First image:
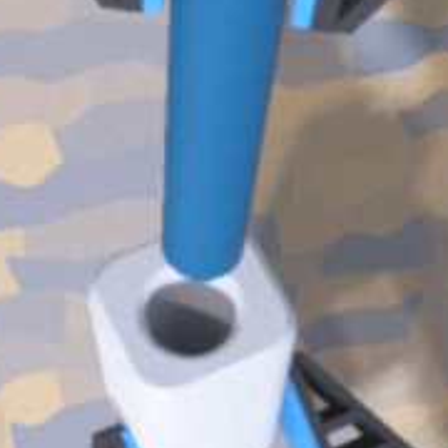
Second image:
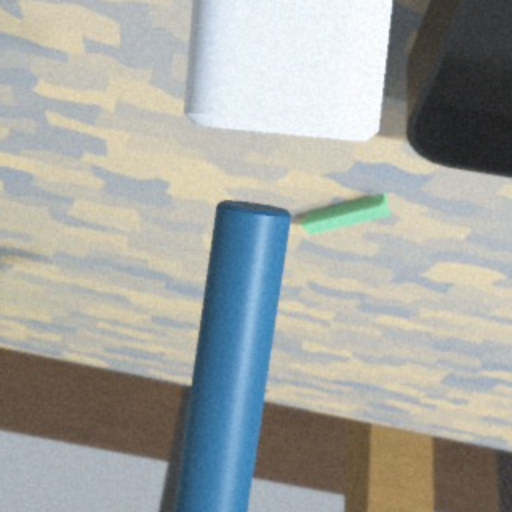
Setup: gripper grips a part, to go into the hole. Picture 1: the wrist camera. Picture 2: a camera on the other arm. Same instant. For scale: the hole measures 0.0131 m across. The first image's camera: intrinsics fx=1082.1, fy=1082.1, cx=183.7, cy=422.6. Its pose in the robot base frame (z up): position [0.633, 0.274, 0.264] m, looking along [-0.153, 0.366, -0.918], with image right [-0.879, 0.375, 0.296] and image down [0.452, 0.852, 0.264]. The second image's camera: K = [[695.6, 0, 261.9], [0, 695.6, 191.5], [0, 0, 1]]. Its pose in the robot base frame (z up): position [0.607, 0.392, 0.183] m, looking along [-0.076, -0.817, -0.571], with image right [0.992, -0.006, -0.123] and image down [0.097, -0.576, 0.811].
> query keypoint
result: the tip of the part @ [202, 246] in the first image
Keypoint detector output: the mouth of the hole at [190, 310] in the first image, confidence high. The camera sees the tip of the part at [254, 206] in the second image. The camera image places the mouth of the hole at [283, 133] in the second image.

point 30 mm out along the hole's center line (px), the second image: [263, 341]
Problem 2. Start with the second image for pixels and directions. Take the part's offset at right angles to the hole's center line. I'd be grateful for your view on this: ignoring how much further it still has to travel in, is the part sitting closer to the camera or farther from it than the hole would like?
farther
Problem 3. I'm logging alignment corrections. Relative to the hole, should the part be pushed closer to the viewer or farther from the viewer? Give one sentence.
It should be pushed closer to the viewer.
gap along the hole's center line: 10.9 mm
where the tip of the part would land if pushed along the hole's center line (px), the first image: [202, 284]
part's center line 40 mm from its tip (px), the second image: [216, 467]
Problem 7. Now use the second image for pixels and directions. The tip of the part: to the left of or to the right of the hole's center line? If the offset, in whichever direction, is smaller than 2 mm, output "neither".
left
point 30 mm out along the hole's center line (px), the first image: [188, 194]
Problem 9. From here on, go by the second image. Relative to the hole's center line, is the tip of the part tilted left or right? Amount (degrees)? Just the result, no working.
right, 3 degrees
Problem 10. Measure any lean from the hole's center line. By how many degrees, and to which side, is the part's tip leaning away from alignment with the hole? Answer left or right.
3 degrees, right
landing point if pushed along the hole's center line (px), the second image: [261, 131]
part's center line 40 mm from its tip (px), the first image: [224, 39]
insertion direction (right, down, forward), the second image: [0.09, -0.99, -0.09]
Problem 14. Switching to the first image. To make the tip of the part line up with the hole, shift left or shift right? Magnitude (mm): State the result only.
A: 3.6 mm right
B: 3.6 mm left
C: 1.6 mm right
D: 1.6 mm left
D
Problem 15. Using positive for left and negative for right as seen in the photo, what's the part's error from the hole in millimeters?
-1.6 mm
